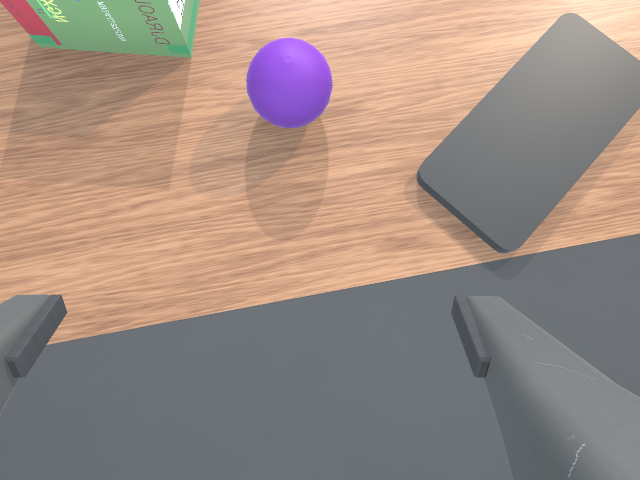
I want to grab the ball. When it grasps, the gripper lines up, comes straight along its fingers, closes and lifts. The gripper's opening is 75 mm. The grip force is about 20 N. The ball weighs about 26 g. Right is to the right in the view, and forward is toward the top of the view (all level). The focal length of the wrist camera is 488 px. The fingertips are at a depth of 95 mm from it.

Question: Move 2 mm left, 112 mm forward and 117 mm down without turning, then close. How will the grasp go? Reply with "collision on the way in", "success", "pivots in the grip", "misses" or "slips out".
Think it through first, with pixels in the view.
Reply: Open fingertips: (207, 92) and (364, 94)
Their height above the table: 34 mm
Way in: clear.
The fingers overlap it by 4 mm from their tips.
They meet a corner or a slope.
That's too steep for friction to hold.
Answer: slips out
